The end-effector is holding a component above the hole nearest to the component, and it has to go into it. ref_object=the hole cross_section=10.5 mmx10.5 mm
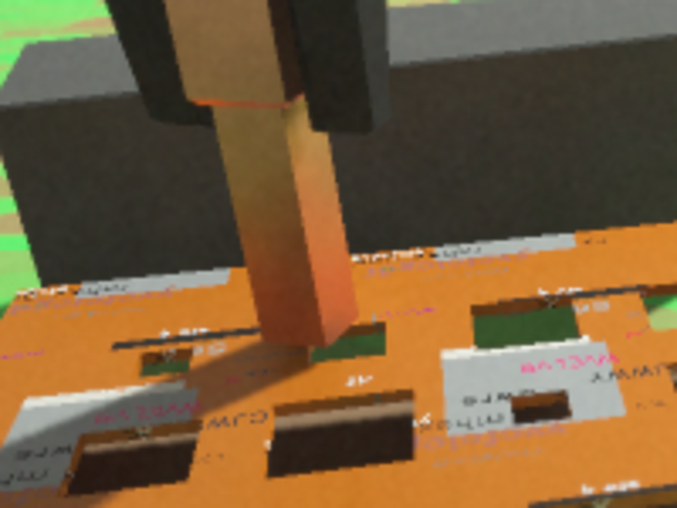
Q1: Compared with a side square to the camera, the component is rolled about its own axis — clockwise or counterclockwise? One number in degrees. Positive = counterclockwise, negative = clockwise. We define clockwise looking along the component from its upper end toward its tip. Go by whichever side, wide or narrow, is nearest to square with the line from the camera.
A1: -32
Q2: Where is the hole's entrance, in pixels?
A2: [347, 341]
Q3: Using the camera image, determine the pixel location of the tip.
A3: [311, 329]
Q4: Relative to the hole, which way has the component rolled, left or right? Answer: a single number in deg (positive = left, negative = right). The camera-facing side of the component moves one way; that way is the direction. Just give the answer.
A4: 25
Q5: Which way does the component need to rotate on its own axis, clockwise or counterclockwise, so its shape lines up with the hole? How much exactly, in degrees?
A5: 25° counterclockwise
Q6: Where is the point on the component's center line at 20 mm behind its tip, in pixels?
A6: [284, 192]
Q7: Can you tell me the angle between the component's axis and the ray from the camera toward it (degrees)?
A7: 65
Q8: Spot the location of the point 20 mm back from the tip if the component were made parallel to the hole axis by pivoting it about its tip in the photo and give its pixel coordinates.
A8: [284, 192]
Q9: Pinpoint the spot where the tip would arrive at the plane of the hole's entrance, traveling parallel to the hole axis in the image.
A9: [314, 341]
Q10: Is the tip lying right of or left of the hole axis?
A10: left
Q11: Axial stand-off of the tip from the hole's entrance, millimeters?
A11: 2 mm
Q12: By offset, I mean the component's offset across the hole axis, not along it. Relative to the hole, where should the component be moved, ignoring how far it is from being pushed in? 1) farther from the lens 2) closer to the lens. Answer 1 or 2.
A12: 2
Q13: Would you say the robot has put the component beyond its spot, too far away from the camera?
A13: Yes
